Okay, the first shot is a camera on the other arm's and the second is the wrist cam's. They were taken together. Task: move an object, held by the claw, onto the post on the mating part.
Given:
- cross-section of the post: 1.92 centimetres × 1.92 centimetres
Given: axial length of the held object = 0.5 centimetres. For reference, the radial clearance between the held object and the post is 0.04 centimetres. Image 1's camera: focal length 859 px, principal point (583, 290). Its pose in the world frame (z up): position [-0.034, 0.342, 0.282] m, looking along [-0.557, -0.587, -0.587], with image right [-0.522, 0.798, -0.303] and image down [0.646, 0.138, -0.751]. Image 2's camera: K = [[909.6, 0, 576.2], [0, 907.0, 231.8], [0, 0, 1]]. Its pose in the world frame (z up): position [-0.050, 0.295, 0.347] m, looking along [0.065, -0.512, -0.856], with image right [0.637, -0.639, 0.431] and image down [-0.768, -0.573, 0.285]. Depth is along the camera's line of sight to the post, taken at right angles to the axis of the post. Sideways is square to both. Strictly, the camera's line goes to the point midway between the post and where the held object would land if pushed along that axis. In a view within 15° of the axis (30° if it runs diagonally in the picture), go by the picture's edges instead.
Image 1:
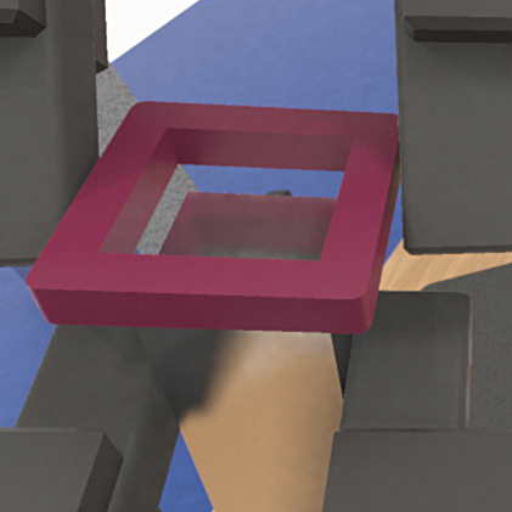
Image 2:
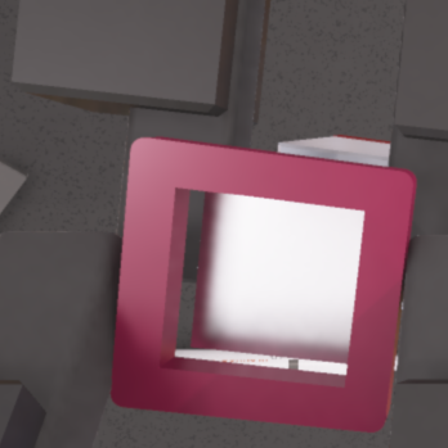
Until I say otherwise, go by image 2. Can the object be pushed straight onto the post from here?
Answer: Yes. It's lined up and straight, so push it straight on.
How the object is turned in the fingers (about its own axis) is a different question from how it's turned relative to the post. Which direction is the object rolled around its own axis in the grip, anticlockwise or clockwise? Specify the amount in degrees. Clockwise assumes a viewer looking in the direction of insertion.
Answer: Clockwise, 7°
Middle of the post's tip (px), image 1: (253, 251)
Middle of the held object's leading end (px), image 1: (247, 226)
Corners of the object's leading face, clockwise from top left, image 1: (147, 136), (407, 149), (370, 336), (40, 326)
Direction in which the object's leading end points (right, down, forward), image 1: [-0.08, 0.70, 0.70]
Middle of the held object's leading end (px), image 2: (272, 281)
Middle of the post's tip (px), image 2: (281, 277)
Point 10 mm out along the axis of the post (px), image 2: (259, 293)
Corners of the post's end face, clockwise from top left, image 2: (205, 187), (372, 208), (354, 365), (190, 347)
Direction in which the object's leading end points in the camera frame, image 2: [-0.09, -0.12, 0.99]
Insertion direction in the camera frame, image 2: [-0.09, -0.12, 0.99]
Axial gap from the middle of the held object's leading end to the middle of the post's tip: 4 mm
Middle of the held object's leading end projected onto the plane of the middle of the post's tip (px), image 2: (280, 276)
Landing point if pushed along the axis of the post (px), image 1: (254, 252)
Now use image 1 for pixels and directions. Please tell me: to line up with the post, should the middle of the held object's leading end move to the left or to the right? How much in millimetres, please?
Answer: 0 mm
